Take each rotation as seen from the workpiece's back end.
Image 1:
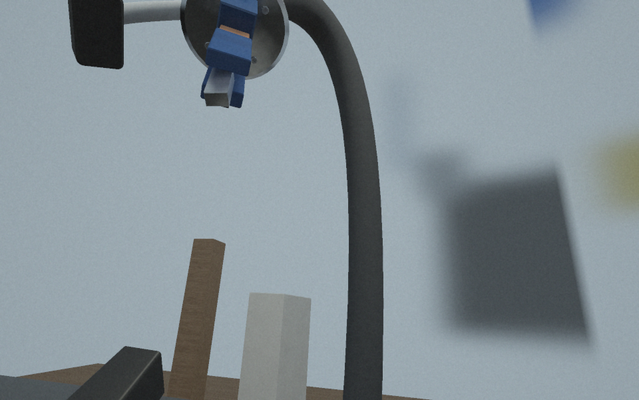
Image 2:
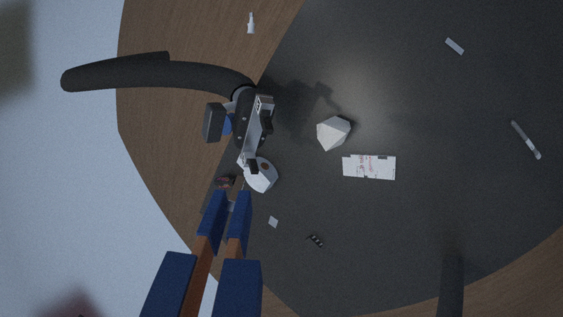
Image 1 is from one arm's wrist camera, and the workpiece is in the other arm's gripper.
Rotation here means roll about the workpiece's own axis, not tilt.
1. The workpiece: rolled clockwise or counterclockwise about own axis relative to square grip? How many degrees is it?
Clockwise, 17.2°
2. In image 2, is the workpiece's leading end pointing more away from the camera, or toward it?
Away
